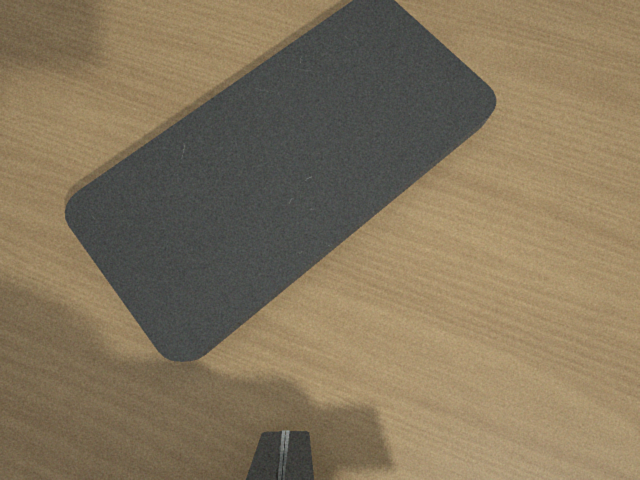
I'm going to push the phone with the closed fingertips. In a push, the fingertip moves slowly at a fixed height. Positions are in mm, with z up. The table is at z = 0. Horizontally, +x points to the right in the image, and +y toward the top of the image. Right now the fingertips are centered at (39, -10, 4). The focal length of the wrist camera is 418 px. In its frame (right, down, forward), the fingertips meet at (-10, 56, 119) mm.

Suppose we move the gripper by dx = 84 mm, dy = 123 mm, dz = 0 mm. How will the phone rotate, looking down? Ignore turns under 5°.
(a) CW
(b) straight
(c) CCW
b

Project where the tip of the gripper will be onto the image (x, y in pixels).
(523, 68)
